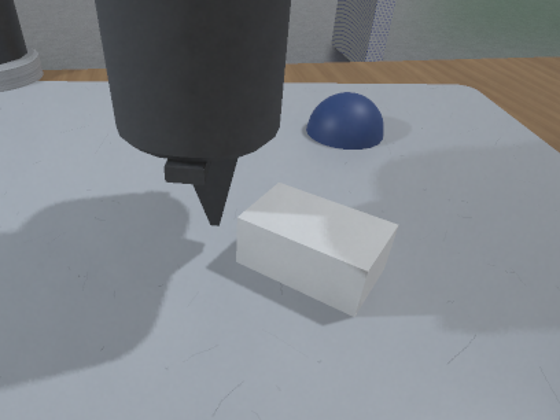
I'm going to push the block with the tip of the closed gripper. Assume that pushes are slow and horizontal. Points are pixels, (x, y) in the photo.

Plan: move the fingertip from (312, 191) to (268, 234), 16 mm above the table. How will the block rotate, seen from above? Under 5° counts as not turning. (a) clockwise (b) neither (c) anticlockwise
c
